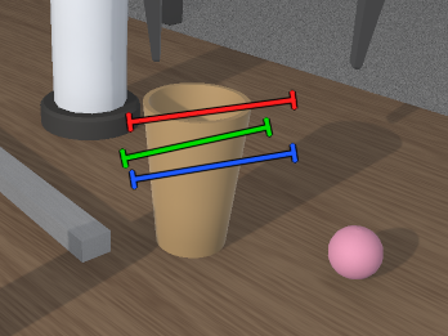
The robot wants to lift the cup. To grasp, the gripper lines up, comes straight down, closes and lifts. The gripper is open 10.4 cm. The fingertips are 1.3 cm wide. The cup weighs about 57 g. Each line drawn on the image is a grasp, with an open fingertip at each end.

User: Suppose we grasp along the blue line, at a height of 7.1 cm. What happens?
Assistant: It slips out as the fingers close.
